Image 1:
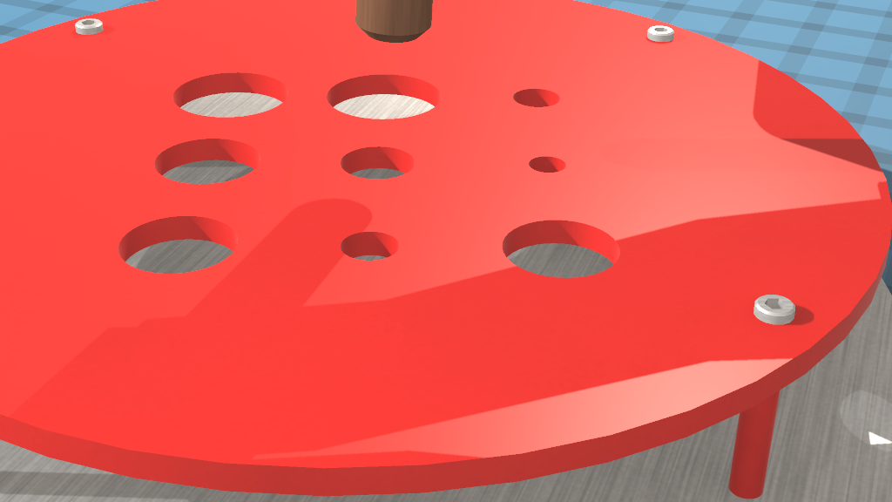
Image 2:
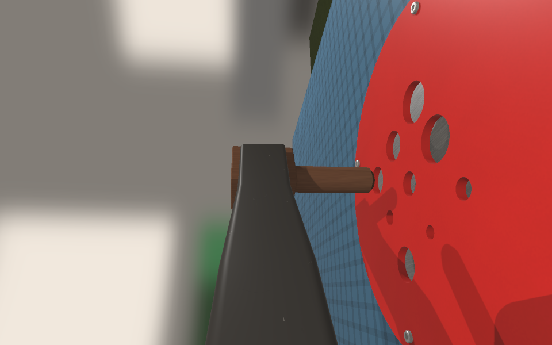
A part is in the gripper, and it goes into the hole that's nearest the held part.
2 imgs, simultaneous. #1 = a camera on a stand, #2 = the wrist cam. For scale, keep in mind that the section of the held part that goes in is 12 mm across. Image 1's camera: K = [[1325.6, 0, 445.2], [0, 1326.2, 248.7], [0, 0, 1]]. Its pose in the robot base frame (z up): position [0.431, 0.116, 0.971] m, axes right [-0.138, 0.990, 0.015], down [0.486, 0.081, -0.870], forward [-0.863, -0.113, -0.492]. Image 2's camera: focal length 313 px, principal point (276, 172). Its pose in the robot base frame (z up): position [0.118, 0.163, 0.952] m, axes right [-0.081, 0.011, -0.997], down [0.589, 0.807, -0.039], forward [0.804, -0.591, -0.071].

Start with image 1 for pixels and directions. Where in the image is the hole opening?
(377, 162)
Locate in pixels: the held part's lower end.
(393, 33)
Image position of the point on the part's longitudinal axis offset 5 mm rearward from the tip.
(394, 3)
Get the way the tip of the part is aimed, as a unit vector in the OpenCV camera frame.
[-0.05, 0.88, 0.48]
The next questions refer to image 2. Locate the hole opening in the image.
(409, 183)
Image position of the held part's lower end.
(371, 180)
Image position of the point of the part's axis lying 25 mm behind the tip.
(318, 179)
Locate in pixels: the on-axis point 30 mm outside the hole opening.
(348, 181)
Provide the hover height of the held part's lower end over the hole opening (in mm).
20.8
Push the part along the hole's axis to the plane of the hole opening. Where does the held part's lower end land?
(414, 182)
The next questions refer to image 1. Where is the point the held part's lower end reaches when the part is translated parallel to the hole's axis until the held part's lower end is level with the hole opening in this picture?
(393, 152)
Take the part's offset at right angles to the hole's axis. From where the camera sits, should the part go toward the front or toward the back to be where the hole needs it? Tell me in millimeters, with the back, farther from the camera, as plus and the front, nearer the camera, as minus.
-3.8 mm
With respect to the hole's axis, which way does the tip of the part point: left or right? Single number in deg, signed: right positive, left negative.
-2
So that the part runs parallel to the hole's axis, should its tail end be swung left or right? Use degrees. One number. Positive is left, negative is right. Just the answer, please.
2
